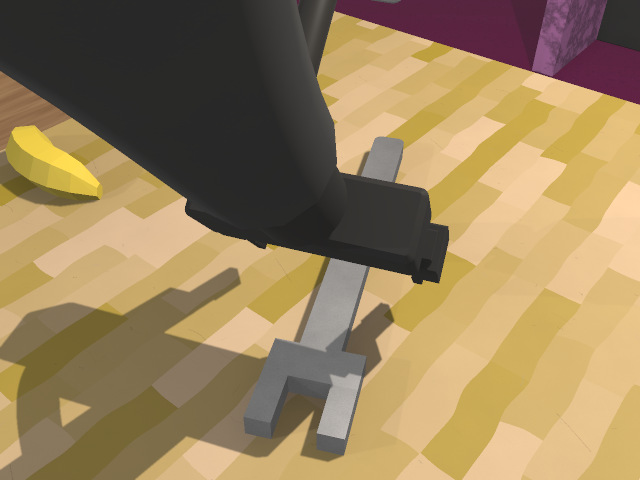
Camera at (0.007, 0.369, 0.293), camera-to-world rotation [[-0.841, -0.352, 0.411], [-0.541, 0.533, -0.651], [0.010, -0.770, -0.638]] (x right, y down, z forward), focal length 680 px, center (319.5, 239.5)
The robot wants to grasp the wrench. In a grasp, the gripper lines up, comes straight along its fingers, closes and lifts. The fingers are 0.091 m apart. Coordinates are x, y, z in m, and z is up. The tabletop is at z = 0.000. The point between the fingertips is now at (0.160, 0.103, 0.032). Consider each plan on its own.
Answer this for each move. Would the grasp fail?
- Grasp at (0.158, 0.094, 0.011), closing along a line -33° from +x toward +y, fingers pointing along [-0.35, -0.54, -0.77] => Yes
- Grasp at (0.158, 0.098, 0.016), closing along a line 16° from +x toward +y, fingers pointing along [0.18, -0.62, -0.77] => No
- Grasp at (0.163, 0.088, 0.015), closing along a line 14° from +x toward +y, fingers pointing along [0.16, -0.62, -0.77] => No
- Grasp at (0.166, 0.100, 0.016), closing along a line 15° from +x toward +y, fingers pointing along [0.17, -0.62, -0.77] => No
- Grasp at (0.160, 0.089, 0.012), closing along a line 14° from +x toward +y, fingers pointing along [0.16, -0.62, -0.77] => No
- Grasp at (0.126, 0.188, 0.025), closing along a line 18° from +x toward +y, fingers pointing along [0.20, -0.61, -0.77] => Yes
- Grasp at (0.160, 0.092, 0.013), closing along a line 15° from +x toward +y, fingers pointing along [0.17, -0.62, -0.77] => No
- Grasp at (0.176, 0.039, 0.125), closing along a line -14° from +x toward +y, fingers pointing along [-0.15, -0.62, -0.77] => Yes
